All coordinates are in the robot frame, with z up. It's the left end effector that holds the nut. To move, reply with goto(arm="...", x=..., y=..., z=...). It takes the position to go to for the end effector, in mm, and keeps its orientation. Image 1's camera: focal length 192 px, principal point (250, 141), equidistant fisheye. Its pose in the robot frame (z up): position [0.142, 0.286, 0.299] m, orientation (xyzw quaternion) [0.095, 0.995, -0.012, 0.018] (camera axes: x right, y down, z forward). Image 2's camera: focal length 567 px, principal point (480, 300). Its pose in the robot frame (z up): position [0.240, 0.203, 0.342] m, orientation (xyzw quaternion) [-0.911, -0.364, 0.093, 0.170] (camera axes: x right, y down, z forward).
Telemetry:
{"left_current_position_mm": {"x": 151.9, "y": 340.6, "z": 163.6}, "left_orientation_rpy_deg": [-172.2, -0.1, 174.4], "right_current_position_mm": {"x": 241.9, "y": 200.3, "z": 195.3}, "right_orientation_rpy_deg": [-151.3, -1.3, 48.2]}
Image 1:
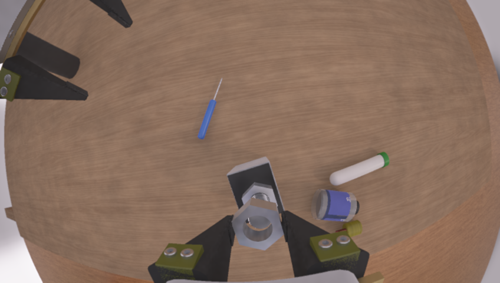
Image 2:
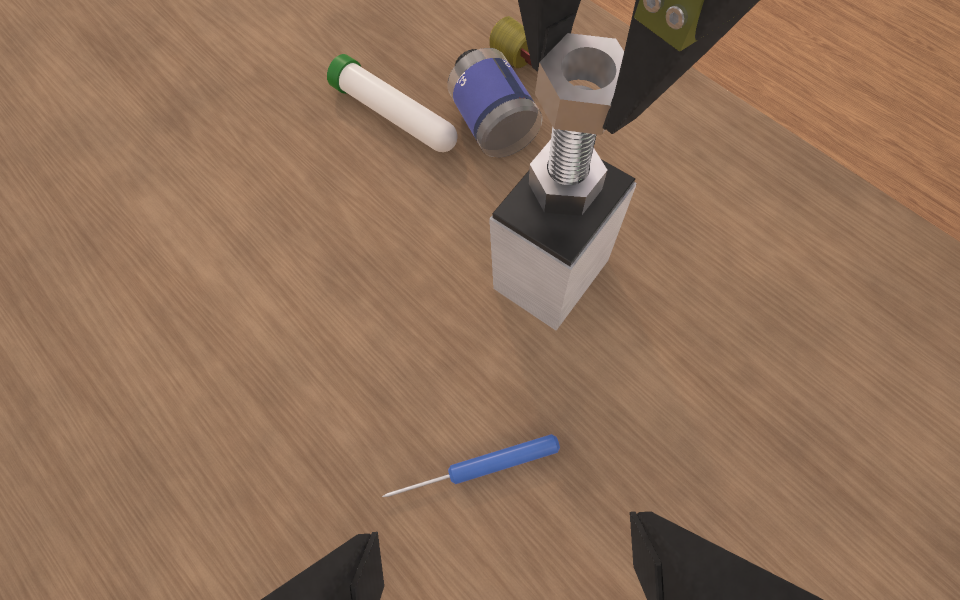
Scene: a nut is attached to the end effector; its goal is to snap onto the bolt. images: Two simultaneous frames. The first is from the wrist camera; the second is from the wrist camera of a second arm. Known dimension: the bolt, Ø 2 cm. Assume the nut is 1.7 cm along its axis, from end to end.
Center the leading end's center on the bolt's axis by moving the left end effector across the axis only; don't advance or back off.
goto(arm="left", x=150.6, y=341.8, z=163.6)
